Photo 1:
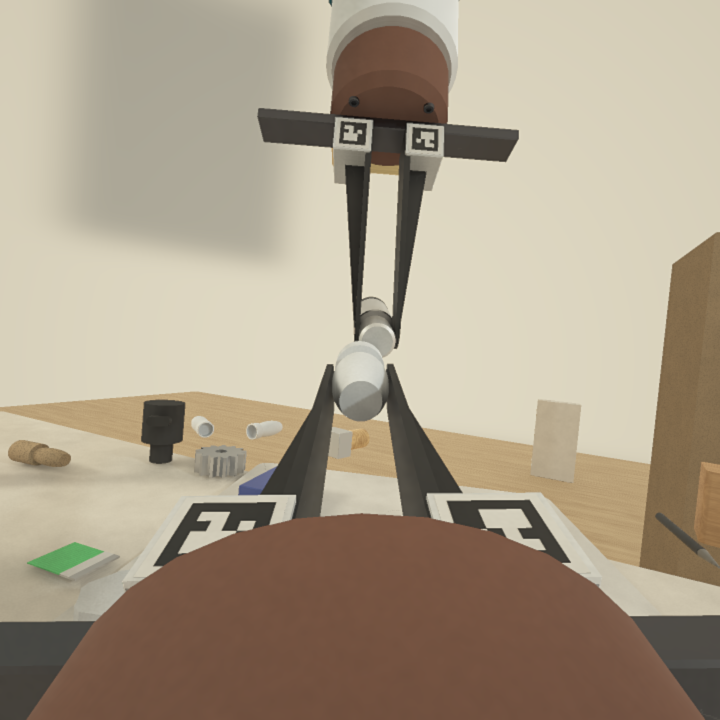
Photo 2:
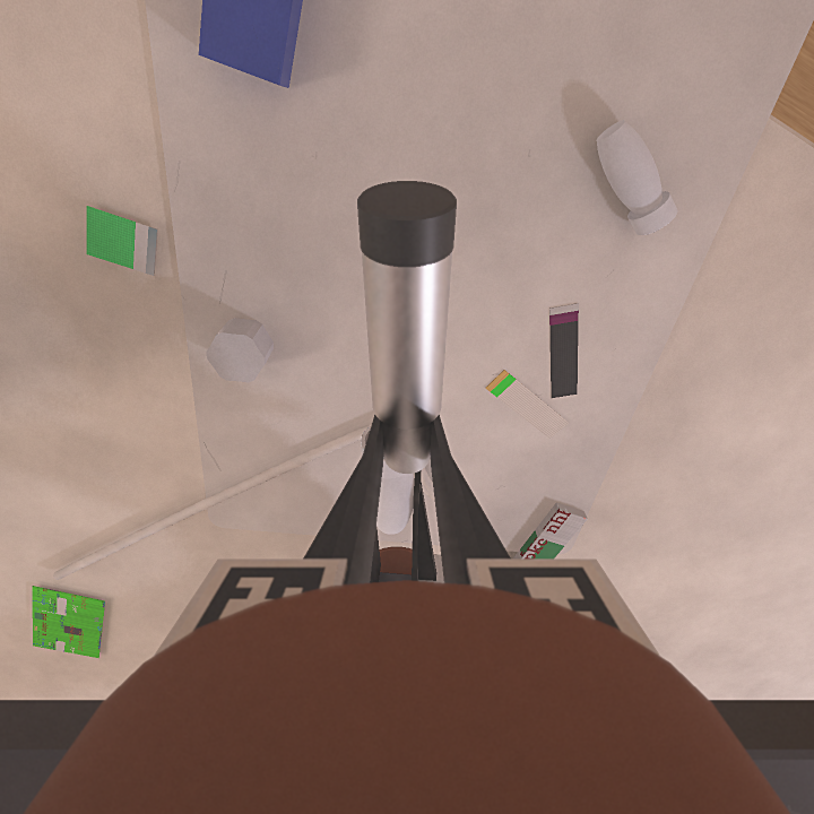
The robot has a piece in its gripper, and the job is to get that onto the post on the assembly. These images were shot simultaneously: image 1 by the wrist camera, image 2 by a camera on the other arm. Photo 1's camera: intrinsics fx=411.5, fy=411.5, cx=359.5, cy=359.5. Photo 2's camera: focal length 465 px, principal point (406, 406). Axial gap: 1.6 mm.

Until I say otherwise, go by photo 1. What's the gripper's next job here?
Swing the piece's tail end 2 degrees toward the bottom of the picture, pivoting on its leading end. Shift the piece 7.1 mm to the right and 9.0 mm toward the top of the picture. Then push it straight on.
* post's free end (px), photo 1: (377, 341)
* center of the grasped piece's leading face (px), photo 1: (359, 364)
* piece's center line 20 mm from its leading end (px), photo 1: (360, 376)
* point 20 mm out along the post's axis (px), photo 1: (379, 353)
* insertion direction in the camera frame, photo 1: [0.00, -0.25, 0.97]
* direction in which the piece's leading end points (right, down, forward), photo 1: [-0.01, -0.21, 0.98]
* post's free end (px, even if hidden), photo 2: (406, 457)
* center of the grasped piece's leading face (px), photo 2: (388, 439)
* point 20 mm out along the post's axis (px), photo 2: (406, 493)
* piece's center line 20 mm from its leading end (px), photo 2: (389, 476)
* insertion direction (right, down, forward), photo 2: [0.00, -0.72, -0.70]
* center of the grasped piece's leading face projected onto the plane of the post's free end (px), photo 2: (388, 436)
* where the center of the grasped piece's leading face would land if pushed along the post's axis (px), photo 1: (359, 363)
